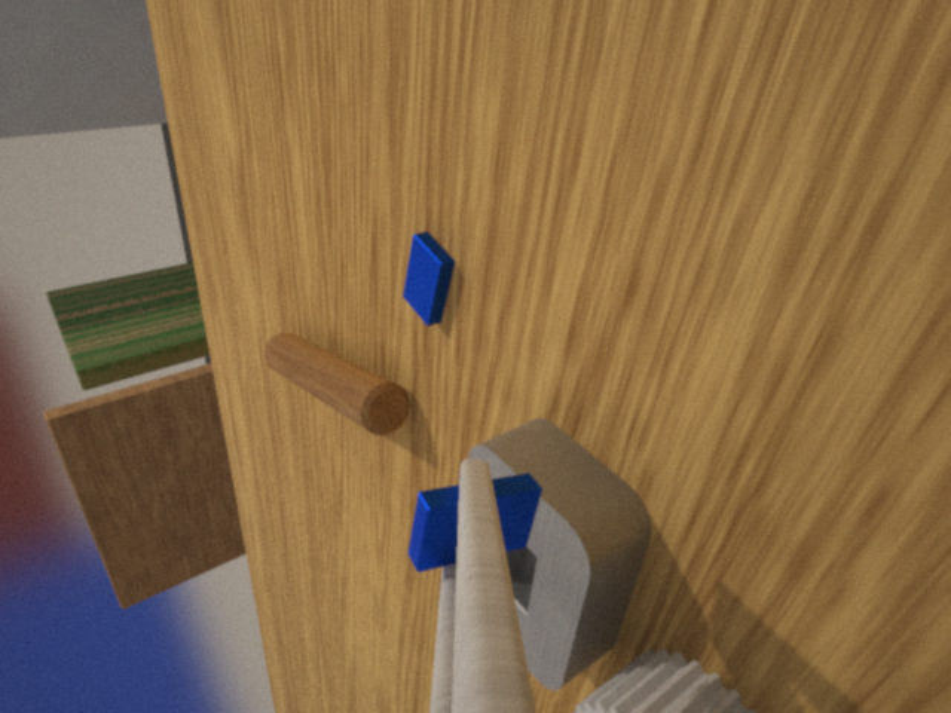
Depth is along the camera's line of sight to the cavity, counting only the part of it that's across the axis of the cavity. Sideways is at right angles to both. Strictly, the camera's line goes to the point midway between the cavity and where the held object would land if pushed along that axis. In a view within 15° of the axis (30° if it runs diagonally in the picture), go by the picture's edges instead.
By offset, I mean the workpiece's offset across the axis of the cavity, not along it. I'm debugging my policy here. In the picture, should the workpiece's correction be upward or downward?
Downward
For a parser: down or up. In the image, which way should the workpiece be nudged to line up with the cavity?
down
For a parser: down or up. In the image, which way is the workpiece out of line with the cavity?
up
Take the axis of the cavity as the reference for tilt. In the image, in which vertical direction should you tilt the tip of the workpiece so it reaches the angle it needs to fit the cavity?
Up
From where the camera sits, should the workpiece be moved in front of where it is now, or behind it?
behind
